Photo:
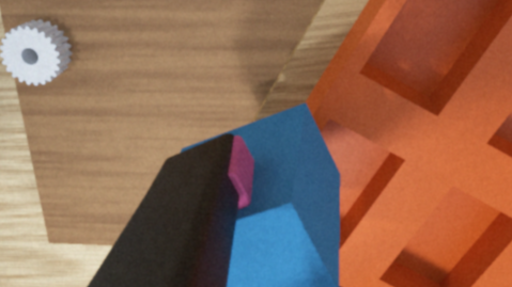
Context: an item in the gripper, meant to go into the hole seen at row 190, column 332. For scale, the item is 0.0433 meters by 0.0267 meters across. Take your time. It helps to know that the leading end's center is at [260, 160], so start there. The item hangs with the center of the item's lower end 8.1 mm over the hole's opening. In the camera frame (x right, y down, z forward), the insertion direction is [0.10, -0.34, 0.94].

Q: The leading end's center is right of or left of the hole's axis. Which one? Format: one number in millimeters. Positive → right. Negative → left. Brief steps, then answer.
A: Leading end at [260, 160], hole at [332, 190]
Gap along the axis ≈ 8.1 mm
Pushed straight in, it lands at [263, 148]
Its miss has a component of 73.2 px left
Scale that way ≈ 3.0 px/mm
Offset = 73.2 / 3.0 = 24.4 mm
Final answer: -24.4
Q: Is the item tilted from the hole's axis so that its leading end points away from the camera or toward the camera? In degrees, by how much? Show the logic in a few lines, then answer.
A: Leading end at [260, 160]
30 mm back along its center line: [244, 220]
If it were straight, that would be at [246, 215]
The difference has a component of 4.7 px away from the camera
At about 3.16 px/mm, that's 4.7 / 3.16 = 1.5 mm
Its back end leans asin(1.5 / 30) = 3° that way, so its leading end points toward the camera
Final answer: 3° toward
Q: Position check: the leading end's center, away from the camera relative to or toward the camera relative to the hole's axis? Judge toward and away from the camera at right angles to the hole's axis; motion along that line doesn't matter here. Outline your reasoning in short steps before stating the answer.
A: Leading end at [260, 160], hole at [332, 190]
Gap along the axis ≈ 8.1 mm
Pushed straight in, it lands at [263, 148]
Its miss has a component of 32.9 px toward the camera
Scale that way ≈ 2.62 px/mm
Offset = 32.9 / 2.62 = 12.6 mm
Final answer: Toward
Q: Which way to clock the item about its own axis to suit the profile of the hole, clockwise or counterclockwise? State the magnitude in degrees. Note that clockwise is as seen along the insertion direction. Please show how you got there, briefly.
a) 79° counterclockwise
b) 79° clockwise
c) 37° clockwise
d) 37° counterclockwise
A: Across its leading end, its midline runs from [201, 181] to [323, 138]
Matched to the hole, that would run from [230, 207] to [293, 108]
So it's rolled about 37° clockwise
Final answer: d
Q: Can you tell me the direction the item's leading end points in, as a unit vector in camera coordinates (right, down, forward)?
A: [0.11, -0.38, 0.92]
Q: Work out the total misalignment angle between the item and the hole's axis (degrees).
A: 3
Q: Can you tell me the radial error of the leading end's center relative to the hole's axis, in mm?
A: 27.4
